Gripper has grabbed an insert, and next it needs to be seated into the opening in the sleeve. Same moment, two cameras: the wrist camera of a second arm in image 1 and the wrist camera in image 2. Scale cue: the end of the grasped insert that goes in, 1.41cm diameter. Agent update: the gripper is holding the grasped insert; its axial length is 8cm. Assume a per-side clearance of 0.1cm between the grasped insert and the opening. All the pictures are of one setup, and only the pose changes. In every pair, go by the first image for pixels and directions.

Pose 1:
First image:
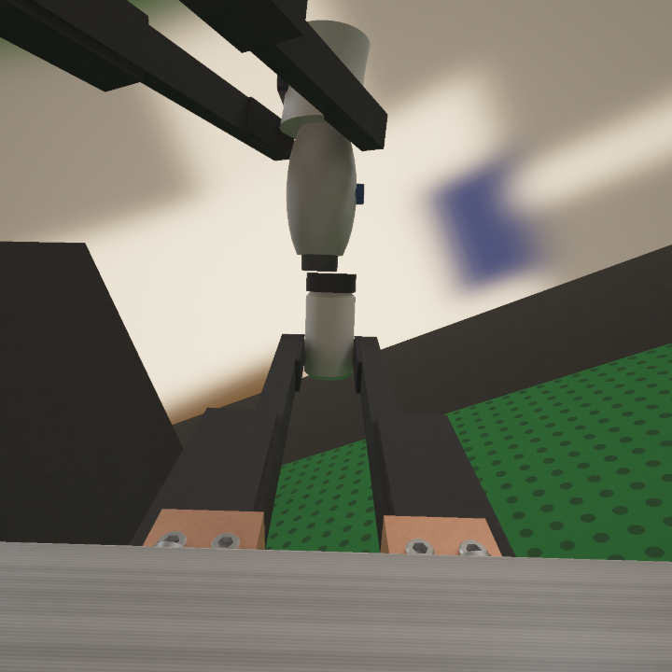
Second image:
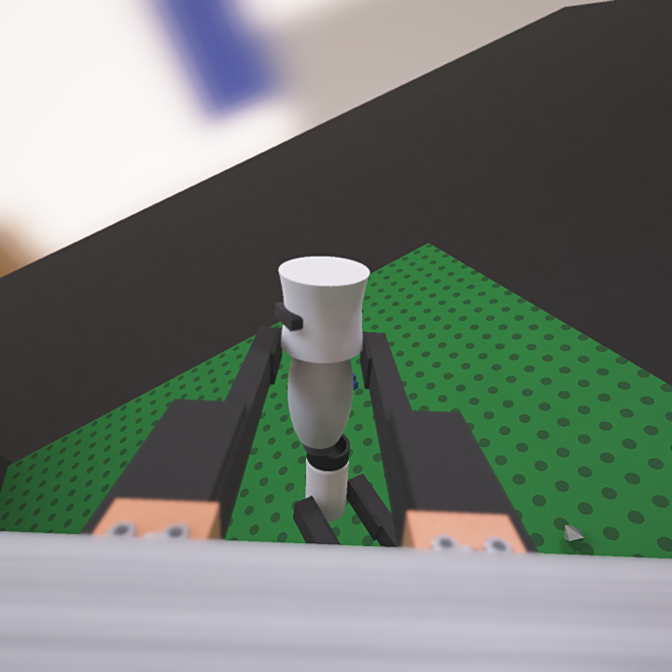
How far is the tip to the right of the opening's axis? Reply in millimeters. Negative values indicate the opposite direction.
-4.7

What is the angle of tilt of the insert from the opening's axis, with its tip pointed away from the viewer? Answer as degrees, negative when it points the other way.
0

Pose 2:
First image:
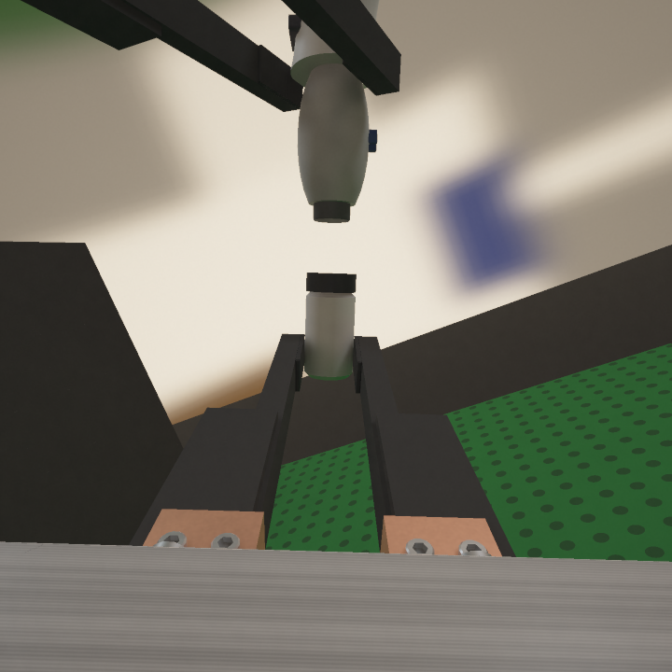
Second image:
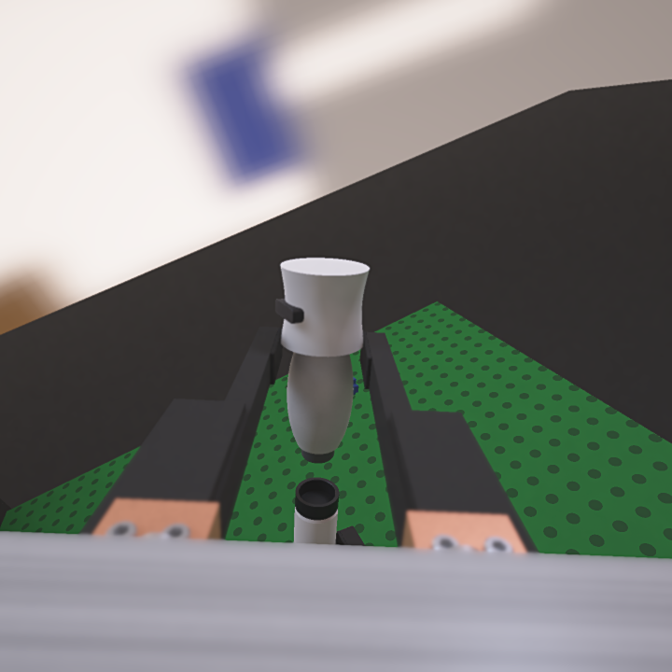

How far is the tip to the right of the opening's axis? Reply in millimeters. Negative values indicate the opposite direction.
-0.6

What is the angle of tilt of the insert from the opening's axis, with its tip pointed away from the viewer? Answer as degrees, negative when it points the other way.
0

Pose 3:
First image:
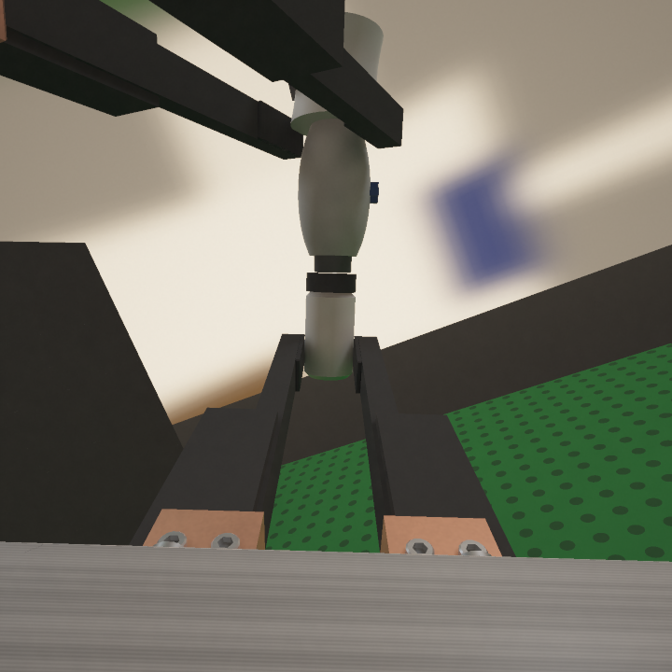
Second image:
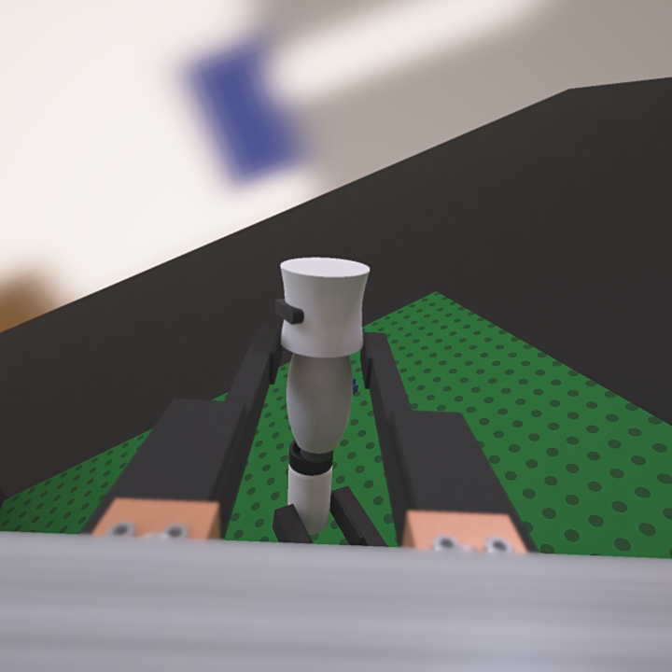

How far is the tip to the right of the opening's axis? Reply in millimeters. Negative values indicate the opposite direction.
0.4

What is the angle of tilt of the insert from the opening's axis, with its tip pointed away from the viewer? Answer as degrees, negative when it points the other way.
1

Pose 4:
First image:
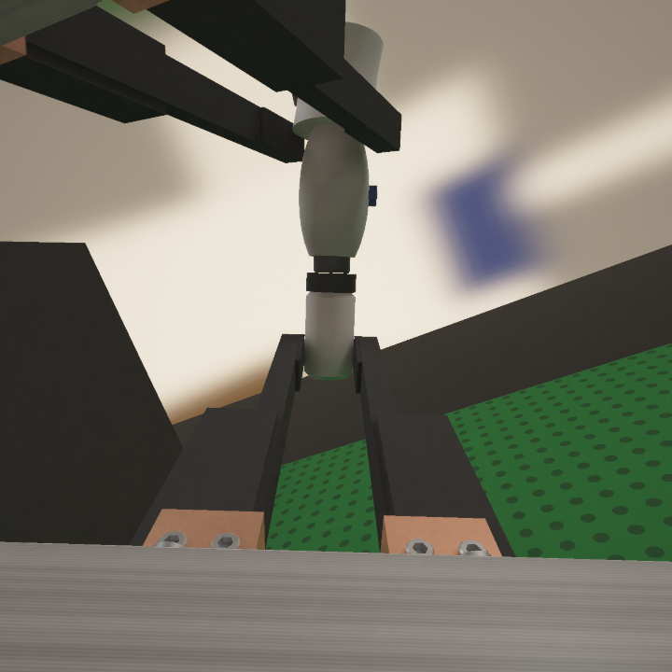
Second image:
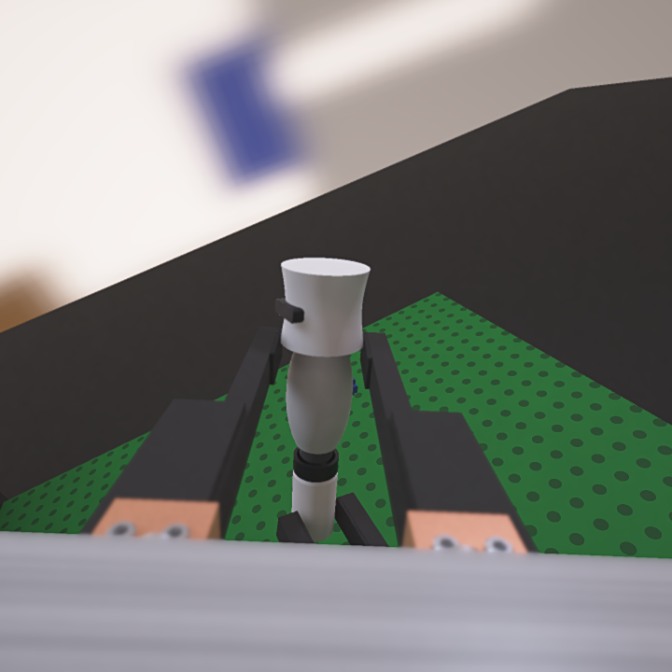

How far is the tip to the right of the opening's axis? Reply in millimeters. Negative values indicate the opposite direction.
0.0

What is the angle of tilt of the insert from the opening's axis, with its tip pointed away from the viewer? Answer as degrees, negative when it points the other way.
0

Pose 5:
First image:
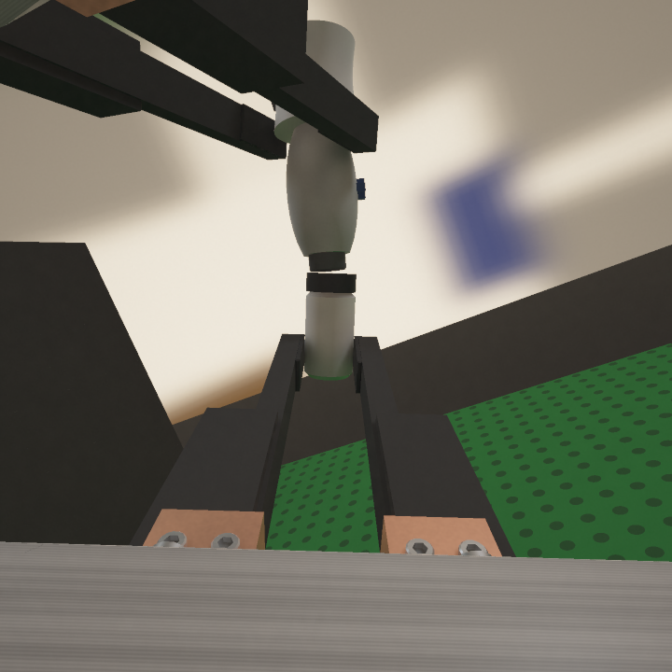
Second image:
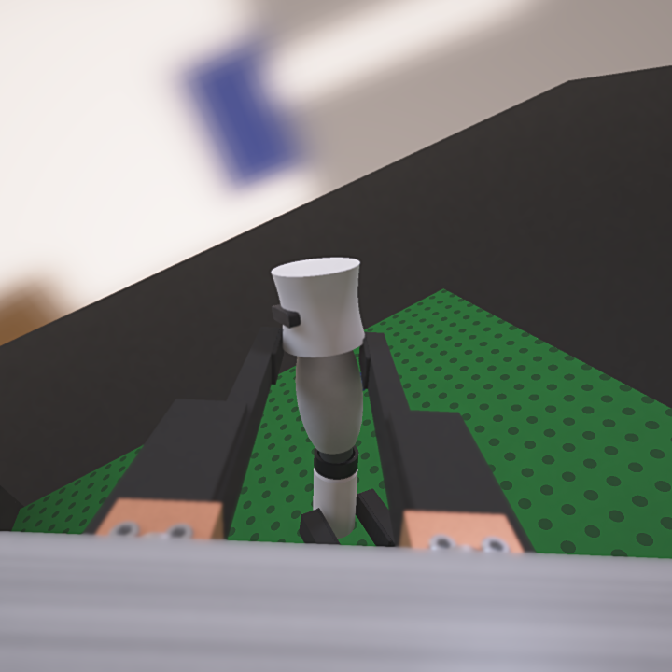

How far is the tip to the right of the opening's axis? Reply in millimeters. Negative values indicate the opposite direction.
-1.4

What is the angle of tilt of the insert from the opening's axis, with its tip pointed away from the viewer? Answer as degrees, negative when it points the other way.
-3

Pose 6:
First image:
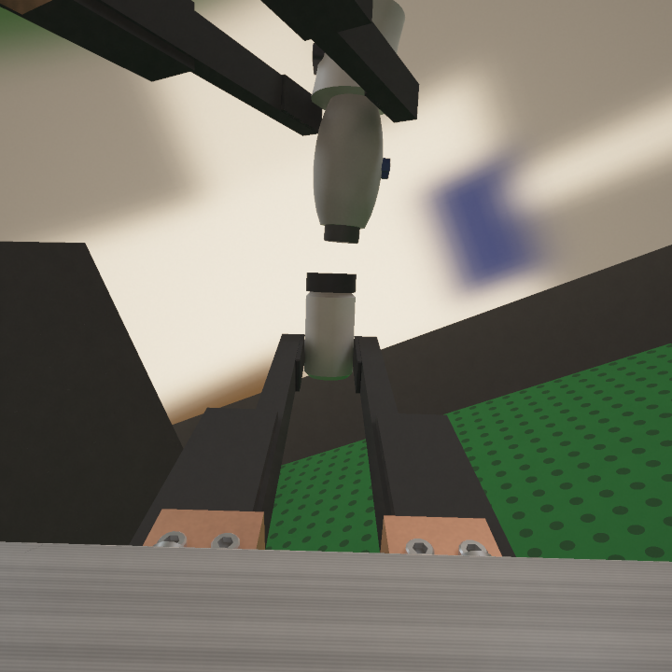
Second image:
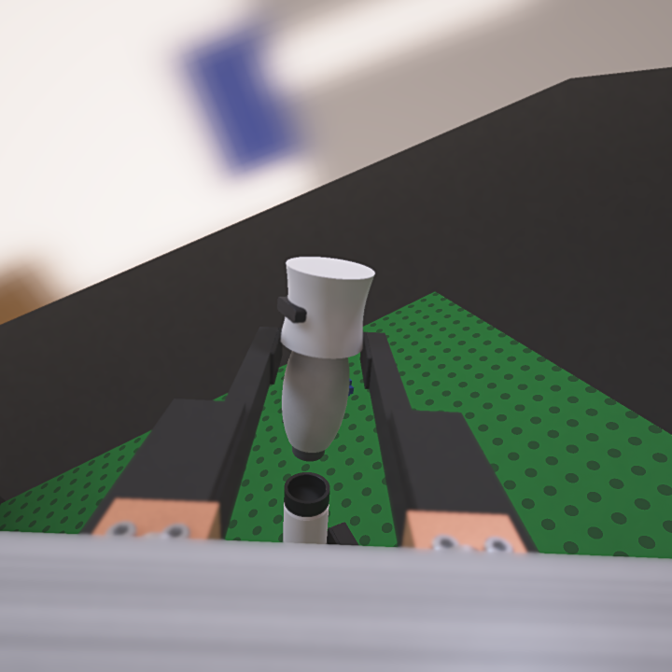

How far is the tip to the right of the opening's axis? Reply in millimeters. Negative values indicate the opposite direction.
3.3

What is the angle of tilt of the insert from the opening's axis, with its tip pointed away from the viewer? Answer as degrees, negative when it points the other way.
2
